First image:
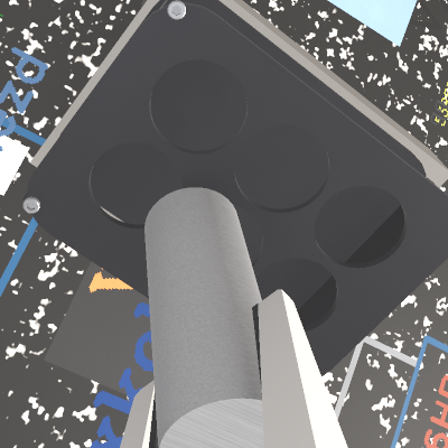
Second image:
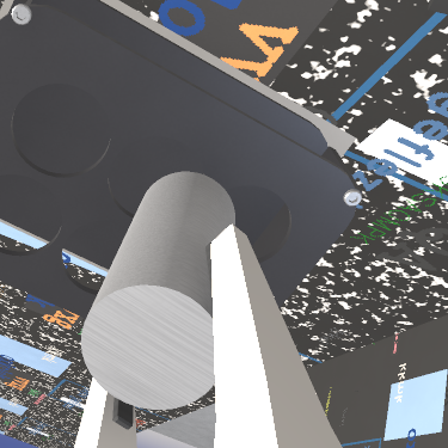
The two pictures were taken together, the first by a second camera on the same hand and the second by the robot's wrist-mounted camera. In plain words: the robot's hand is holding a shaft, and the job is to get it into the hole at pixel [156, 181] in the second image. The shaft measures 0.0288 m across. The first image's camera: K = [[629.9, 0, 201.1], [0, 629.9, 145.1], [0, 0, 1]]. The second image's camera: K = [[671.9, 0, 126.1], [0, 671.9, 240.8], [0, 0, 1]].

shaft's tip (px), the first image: [191, 227]
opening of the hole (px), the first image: [217, 243]
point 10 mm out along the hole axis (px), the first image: [217, 259]
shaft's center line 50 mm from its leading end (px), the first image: [213, 353]
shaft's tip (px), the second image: [186, 217]
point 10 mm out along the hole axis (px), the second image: [156, 196]
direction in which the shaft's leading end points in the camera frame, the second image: [0.18, -0.38, 0.91]
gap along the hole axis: 7.4 mm
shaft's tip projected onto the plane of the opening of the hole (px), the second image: [185, 206]
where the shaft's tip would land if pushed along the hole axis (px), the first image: [192, 216]
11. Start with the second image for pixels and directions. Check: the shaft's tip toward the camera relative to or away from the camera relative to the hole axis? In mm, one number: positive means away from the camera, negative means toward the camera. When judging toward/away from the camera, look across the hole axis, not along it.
+9.3
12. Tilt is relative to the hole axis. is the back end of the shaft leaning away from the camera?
no
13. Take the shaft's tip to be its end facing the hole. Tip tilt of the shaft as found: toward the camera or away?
As found, the tip is tilted 8.7° away from the camera.
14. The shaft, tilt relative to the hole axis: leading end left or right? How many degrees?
right, 8.2°
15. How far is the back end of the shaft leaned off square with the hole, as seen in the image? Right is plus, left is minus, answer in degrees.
-8.2°
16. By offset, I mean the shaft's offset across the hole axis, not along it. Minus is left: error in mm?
8.2 mm
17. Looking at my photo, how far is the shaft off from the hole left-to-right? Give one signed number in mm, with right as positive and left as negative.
+8.2 mm
